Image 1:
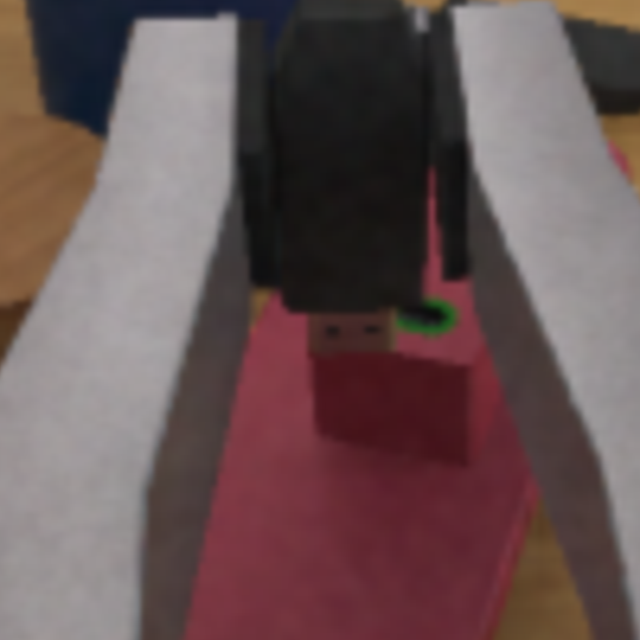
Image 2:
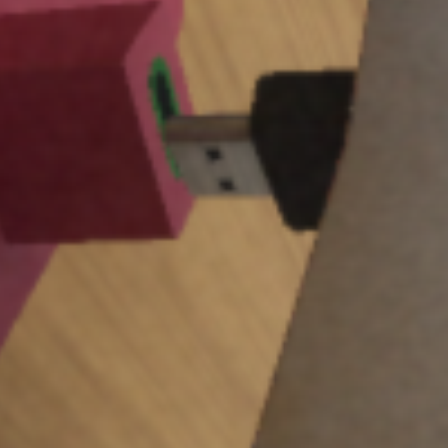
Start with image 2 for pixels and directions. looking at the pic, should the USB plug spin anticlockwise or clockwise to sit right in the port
clockwise

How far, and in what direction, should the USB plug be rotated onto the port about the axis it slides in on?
20.0 degrees clockwise

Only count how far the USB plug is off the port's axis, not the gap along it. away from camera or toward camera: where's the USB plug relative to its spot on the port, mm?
toward camera, 9.0 mm

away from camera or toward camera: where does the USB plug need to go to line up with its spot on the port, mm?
away from camera, 9.0 mm

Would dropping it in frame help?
No
